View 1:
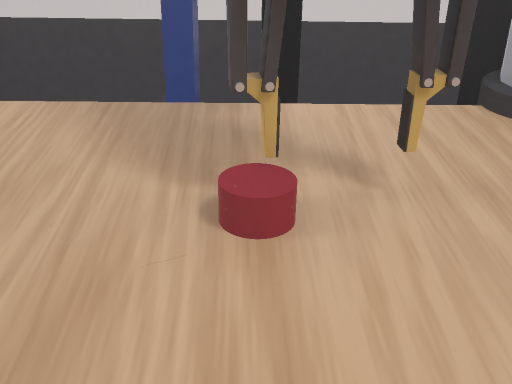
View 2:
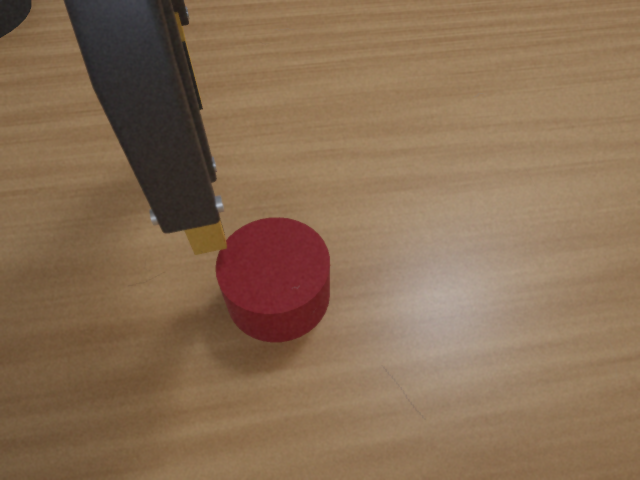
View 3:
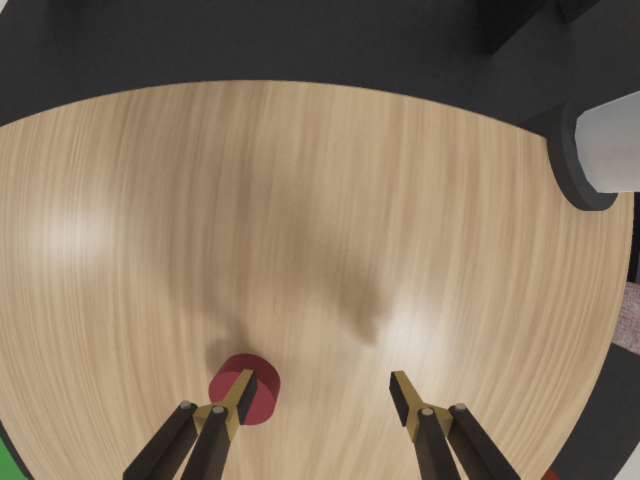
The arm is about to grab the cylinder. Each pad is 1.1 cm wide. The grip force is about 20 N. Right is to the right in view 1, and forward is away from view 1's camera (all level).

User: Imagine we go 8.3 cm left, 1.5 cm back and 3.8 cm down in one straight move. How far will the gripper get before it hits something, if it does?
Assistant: About 1.3 cm
